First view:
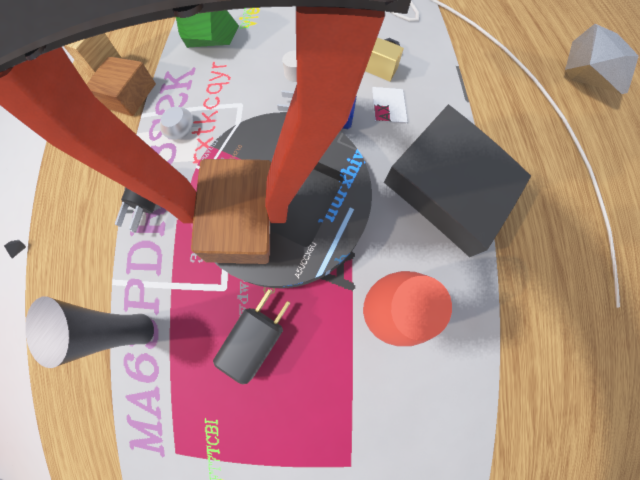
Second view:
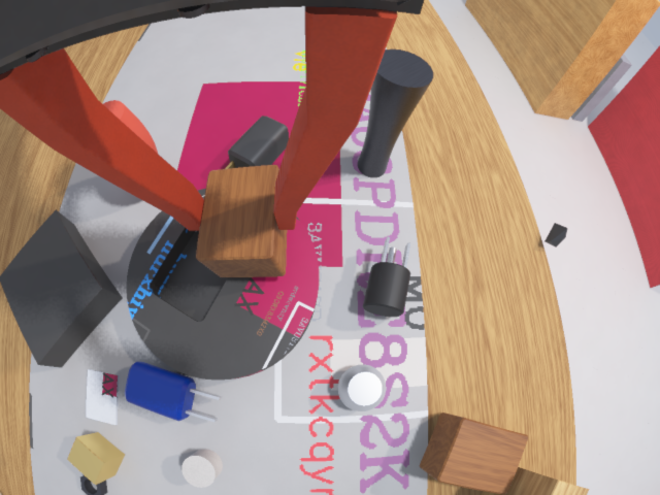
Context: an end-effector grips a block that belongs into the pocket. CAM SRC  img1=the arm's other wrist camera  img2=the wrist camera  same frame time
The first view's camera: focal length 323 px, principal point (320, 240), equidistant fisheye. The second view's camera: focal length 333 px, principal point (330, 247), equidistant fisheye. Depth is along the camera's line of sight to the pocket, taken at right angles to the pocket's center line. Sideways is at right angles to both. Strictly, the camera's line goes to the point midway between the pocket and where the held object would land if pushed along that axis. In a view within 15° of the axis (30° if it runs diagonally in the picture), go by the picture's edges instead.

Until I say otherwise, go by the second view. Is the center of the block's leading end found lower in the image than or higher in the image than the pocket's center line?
higher

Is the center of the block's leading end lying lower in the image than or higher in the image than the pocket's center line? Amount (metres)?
higher, 0.0175 m

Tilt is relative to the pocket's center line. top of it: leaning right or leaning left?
left

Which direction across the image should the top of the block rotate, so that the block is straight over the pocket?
Right

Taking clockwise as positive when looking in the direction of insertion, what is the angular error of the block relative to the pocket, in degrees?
-27°

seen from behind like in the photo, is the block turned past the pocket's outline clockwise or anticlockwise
anticlockwise

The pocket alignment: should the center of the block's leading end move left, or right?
left

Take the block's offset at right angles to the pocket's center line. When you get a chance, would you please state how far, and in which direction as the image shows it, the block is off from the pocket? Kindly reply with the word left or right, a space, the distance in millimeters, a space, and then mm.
right 33.6 mm
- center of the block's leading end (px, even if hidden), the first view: (237, 221)
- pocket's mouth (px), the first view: (298, 196)
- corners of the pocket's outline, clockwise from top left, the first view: (288, 149), (346, 174), (308, 249), (248, 219)
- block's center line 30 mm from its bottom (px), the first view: (231, 203)
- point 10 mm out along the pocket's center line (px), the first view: (297, 190)
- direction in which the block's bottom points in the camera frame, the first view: [-0.15, 0.22, 0.96]
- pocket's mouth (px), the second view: (195, 267)
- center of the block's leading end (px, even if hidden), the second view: (254, 234)
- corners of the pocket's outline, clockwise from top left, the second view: (192, 216), (247, 244), (201, 324), (146, 289)
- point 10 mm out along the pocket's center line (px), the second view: (190, 261)
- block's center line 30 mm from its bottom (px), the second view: (237, 209)
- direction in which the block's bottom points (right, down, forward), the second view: [0.06, 0.35, 0.93]
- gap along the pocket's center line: 0.0073 m
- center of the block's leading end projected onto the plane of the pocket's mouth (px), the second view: (255, 239)
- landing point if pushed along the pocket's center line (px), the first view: (240, 224)
